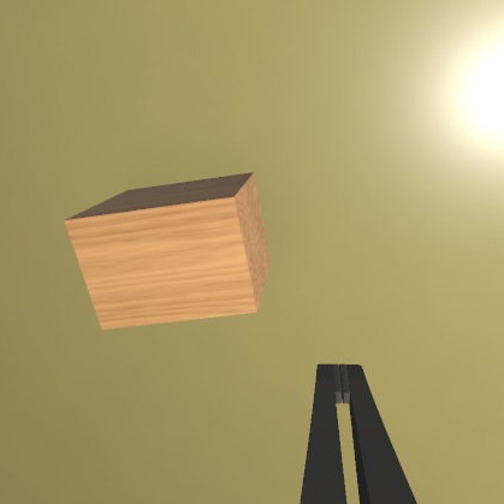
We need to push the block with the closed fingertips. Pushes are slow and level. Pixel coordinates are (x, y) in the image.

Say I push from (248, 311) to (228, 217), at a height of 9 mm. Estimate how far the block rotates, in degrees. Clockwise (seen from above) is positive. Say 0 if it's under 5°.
-35

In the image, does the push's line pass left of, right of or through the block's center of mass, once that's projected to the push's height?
Right of it

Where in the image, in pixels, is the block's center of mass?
(184, 244)

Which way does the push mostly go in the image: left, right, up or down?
up
